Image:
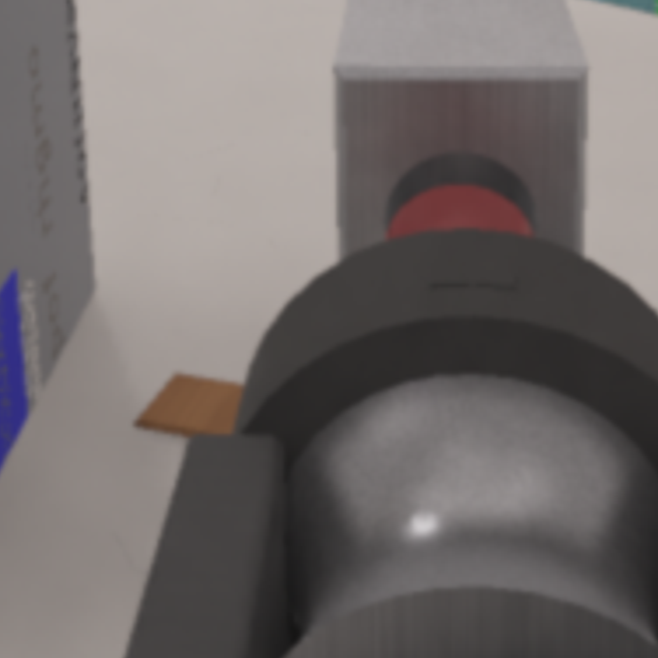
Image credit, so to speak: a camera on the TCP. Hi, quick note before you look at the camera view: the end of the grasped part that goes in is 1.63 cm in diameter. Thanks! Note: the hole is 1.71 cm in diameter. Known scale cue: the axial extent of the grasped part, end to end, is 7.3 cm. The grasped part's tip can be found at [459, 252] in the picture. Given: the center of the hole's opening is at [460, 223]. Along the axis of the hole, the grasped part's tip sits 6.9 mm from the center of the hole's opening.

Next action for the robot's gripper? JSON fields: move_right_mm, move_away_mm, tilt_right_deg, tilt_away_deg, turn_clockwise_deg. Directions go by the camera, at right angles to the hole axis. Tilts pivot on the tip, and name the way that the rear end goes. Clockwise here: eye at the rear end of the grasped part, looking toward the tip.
{"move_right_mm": 0.2, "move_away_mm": -0.3, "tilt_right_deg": 0, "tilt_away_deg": 0, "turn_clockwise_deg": 0}
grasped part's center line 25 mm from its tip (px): [465, 373]
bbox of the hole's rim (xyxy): [384, 152, 537, 292]
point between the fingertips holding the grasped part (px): [474, 562]
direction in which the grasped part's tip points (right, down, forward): [0.12, -0.25, 0.96]
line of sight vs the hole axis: 24°
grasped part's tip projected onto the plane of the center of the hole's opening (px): [458, 225]
